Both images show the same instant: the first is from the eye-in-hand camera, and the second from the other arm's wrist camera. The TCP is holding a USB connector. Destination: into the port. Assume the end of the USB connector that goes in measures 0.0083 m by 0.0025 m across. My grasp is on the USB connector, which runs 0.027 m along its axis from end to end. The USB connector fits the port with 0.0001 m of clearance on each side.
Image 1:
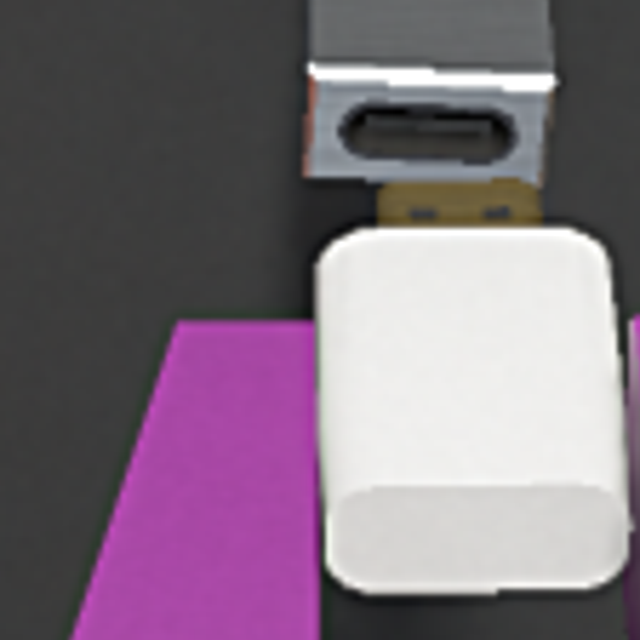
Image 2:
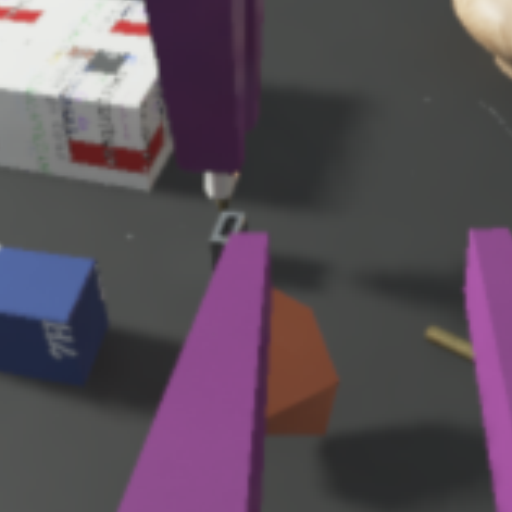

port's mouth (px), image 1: (428, 132)
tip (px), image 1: (457, 196)
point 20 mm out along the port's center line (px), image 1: (439, 365)
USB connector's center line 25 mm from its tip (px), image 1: (475, 513)
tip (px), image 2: (225, 203)
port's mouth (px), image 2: (228, 226)
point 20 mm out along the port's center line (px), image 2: (224, 169)
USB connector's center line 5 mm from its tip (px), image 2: (223, 189)
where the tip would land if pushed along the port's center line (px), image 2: (226, 222)
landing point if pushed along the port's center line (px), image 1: (453, 118)

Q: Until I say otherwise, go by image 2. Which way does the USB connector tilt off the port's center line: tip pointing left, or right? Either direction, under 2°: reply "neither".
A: neither

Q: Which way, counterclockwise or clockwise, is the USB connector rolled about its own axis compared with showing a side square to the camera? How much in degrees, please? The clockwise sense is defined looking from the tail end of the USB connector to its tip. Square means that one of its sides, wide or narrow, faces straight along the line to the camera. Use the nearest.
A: Hard to tell from this view: probably between 36° clockwise and 3° counterclockwise. A closer look or another angle would help.

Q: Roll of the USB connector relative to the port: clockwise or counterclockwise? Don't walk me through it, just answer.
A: counterclockwise

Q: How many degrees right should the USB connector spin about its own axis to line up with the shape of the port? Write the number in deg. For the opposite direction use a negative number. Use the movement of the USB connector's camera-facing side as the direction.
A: -4

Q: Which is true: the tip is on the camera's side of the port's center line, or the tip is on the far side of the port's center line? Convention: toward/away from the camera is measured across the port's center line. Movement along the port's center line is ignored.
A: far side
